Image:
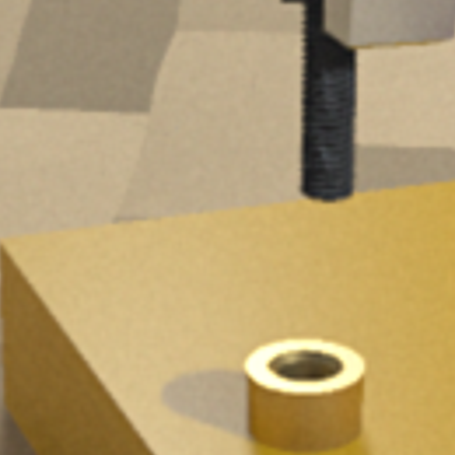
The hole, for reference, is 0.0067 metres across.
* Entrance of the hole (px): x=305, y=365
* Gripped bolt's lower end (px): x=327, y=192
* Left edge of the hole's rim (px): x=275, y=365
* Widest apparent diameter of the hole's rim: 60 px
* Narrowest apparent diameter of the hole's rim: 26 px
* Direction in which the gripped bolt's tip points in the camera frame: [-0.08, 0.90, 0.43]
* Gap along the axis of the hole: 22 mm
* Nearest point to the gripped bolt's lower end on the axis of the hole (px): x=308, y=179
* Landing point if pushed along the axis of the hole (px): x=323, y=380
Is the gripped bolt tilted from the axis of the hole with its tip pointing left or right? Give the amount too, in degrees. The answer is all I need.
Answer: 0.0°
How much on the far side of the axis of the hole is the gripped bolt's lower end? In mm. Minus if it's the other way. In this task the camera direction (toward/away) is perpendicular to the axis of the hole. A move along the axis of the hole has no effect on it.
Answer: -4
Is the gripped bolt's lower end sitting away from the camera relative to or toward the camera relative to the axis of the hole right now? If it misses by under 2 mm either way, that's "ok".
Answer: Toward
